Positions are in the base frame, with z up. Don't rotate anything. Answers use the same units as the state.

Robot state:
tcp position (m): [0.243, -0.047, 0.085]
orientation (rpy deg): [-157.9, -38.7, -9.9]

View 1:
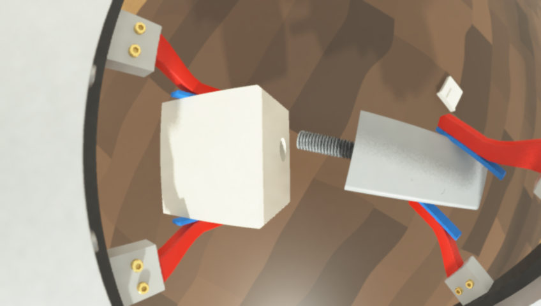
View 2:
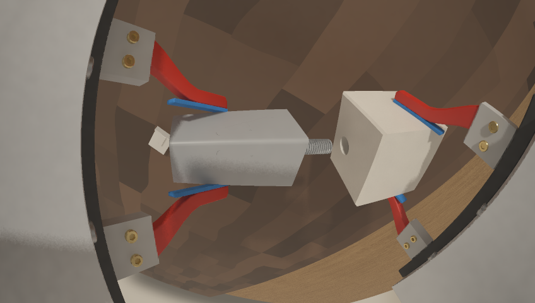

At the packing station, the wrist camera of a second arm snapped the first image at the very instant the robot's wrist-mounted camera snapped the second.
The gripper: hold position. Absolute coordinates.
[0.243, -0.047, 0.085]
